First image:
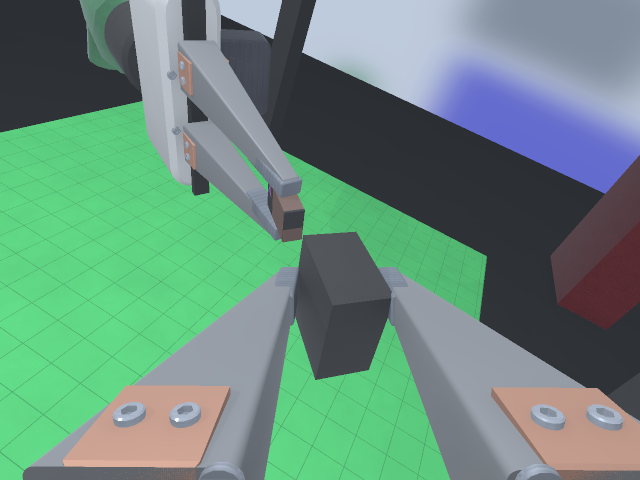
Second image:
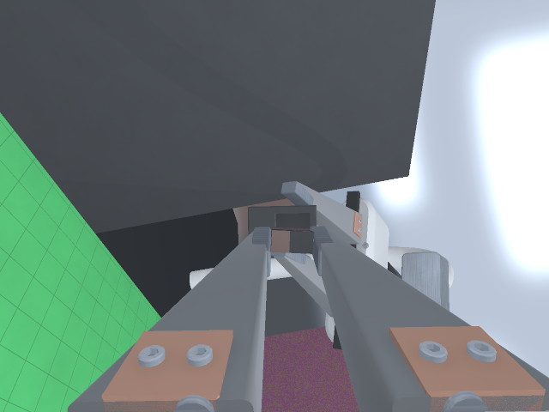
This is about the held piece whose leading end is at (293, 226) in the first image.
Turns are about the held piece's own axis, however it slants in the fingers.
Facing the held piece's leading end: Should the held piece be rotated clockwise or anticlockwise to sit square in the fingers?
clockwise
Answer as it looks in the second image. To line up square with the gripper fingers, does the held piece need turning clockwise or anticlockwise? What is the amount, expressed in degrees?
3.6° anticlockwise
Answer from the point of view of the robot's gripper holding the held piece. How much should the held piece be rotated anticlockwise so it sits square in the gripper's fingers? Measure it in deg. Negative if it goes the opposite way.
+3.6
